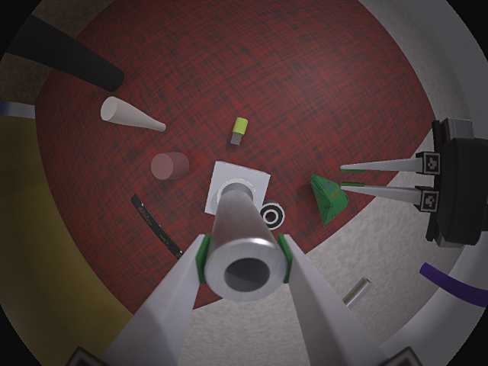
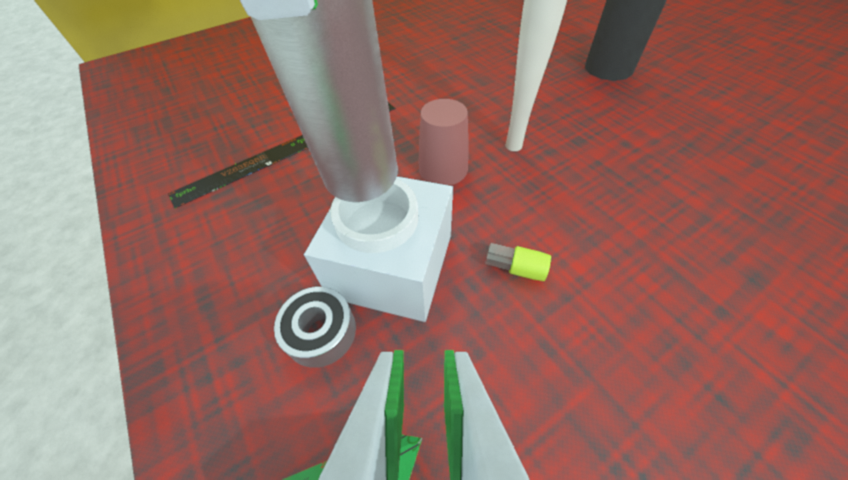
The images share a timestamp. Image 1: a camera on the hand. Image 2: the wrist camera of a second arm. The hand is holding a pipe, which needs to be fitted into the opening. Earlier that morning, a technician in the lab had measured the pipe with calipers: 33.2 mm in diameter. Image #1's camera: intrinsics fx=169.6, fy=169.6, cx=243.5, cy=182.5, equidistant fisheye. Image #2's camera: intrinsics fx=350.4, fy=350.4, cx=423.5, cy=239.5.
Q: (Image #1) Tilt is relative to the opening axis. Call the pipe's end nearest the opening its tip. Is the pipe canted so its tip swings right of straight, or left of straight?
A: Left

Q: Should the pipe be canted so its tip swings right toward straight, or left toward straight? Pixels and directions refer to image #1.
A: Right

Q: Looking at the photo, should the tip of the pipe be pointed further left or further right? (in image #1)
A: It should be pointed further right.

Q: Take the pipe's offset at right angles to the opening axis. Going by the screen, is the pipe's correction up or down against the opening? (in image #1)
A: The correction is up on the screen.

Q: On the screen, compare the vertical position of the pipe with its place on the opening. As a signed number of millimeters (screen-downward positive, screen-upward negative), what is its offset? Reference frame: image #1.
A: +2.6 mm
